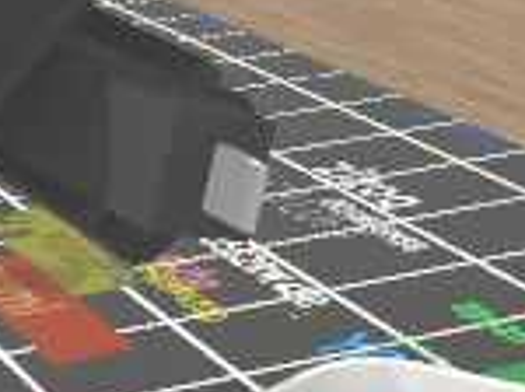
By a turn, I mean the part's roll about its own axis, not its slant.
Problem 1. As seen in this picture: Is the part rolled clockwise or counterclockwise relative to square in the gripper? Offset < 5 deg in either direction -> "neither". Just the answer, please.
counterclockwise
